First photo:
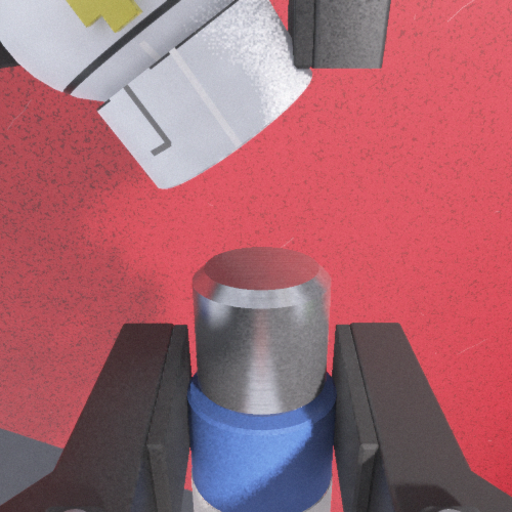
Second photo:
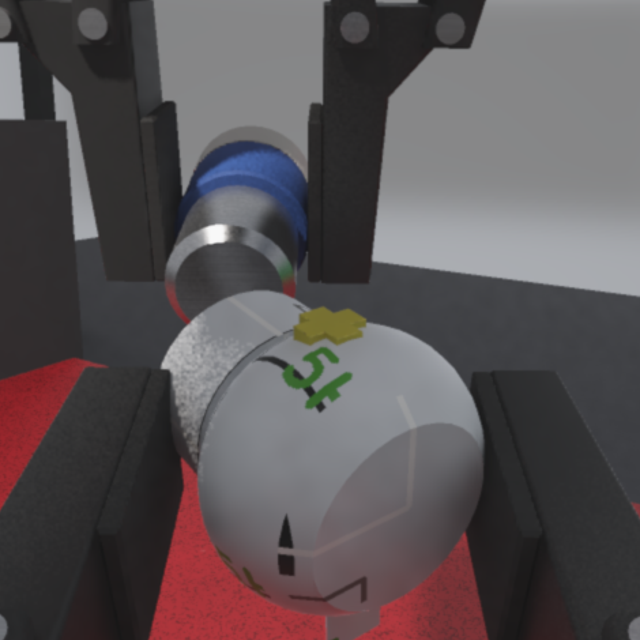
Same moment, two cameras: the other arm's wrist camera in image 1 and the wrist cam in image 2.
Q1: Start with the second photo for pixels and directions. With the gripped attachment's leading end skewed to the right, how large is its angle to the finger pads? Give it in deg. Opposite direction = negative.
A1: -34
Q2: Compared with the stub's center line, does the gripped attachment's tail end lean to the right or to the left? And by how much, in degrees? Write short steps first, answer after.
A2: Leading end at (244, 379)
30 mm back along its center line: (364, 485)
If it were straight, that would be at (220, 527)
The difference has a component of 135.7 px to the right
At about 8.43 px/mm, that's 135.7 / 8.43 = 16.1 mm
Its tail end leans asin(16.1 / 30) = 32° that way, so its leading end points to the left
Answer: 32 degrees right
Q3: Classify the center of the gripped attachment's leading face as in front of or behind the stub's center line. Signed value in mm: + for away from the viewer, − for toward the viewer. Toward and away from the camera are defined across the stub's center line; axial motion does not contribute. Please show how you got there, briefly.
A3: The second photo: leading end at (244, 379), stub at (229, 291)
The first photo: leading end at (233, 130), stub at (261, 266)
Let g be the gap along the axis, d the offset away from the second photo's camera, and s the offset to the right in the second photo
s ≈ 5.0 mm
In the second photo it looks 12.3 mm out along the axis: 0.48 g + 0.88 d - 0.04 s = 12.3
In the first photo it looks 20.5 mm out along the axis: 0.93 g + 0.37 d + 0.08 s = 20.5
Solving: g = 20.4 mm, d = 3.1 mm
Answer: 3.1
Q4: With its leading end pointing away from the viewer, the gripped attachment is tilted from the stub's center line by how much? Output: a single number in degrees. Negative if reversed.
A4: 12
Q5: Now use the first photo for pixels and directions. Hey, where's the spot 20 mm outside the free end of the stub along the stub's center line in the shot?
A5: (261, 138)
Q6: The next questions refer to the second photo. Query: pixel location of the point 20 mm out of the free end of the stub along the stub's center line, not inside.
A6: (214, 355)
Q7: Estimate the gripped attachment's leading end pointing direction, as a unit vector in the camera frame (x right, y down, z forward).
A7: [-0.57, -0.40, 0.72]
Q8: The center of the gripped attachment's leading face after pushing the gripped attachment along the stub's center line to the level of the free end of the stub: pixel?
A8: (255, 312)
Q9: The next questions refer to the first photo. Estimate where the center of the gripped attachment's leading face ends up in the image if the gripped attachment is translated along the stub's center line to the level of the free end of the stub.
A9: (236, 257)
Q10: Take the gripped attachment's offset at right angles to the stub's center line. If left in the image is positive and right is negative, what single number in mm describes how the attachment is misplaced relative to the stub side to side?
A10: +4.1 mm
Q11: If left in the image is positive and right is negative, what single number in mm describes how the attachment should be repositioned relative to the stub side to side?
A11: -4.1 mm
